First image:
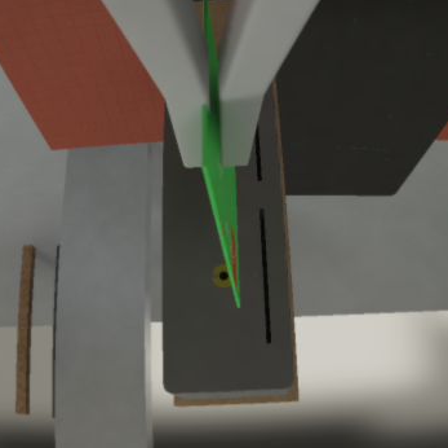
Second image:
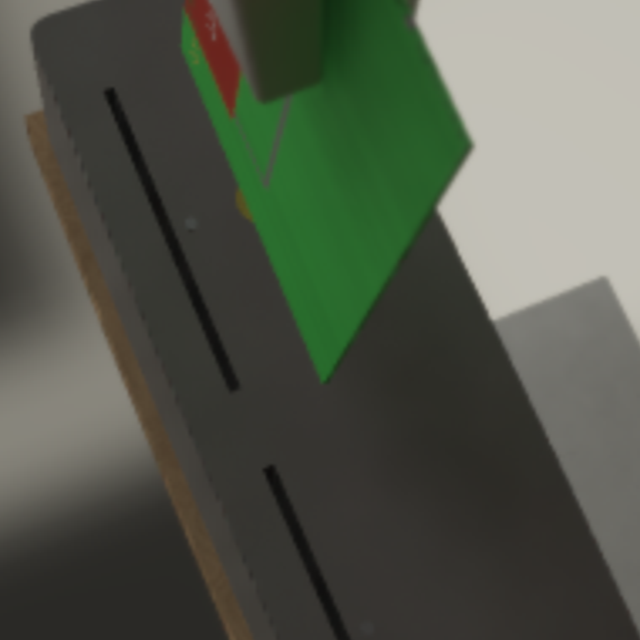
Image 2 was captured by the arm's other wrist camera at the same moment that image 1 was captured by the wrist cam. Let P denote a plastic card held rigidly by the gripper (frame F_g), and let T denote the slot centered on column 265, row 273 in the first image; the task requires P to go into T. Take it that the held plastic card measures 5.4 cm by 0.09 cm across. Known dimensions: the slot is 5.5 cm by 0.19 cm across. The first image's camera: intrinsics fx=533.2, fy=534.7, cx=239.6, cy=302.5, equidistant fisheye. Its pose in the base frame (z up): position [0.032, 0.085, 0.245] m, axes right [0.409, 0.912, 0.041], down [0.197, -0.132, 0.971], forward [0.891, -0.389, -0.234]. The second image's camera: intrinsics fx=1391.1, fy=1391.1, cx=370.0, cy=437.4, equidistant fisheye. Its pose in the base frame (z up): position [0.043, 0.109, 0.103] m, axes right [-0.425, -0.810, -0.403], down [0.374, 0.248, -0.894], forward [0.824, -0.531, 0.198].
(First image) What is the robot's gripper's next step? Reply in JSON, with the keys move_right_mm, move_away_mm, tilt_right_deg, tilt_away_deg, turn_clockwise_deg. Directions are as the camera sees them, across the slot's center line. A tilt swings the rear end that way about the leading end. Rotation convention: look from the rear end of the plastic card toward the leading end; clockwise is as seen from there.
{"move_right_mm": 8.4, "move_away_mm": -9.8, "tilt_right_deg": -1, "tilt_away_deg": -6, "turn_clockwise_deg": 0}

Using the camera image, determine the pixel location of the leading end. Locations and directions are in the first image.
(236, 236)

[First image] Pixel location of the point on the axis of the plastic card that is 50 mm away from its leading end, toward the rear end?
(221, 157)

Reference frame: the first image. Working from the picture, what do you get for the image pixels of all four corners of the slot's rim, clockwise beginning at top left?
(259, 209), (263, 209), (271, 341), (266, 342)

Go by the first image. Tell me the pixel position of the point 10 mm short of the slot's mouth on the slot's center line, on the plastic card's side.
(264, 265)

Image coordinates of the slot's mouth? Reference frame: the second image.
(168, 232)

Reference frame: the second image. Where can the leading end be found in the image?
(251, 208)

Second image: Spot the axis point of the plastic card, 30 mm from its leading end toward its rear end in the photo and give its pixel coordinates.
(272, 125)

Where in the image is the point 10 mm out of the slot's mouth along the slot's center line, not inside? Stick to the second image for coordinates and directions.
(167, 205)

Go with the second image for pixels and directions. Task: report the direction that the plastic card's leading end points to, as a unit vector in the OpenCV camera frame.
[-0.16, 0.18, 0.97]

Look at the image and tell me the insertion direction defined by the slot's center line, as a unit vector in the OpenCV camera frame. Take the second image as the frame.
[-0.12, 0.27, 0.96]

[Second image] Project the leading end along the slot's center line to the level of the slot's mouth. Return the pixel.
(246, 261)

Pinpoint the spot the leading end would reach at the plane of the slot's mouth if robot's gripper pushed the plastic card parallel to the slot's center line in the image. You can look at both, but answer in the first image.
(240, 253)
